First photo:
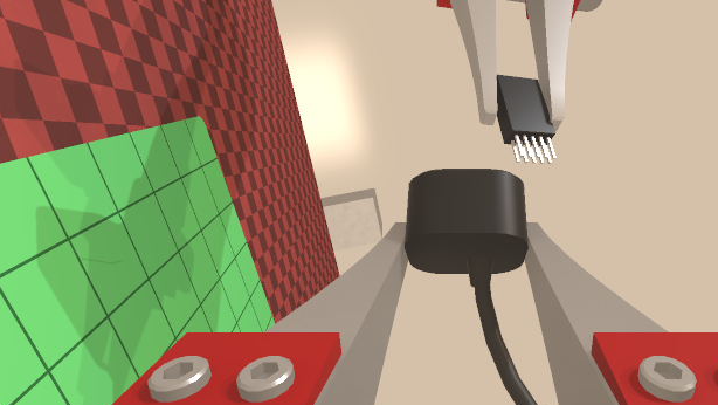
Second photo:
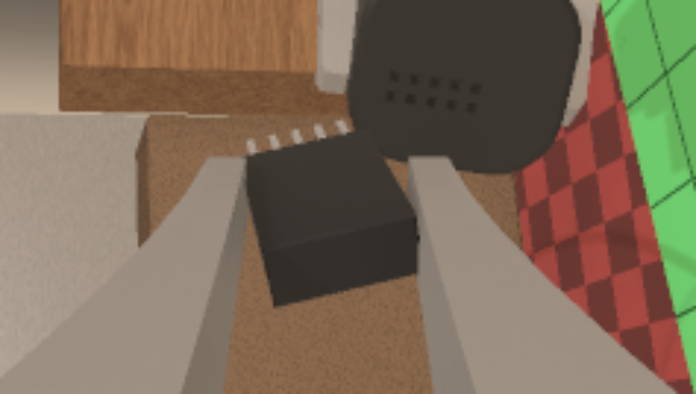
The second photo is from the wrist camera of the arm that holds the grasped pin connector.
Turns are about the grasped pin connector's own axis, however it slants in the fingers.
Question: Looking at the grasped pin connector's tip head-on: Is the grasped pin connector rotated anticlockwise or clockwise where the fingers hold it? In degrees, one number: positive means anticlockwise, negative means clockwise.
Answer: -10

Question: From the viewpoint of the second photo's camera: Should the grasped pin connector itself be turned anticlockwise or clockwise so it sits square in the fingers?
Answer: Clockwise
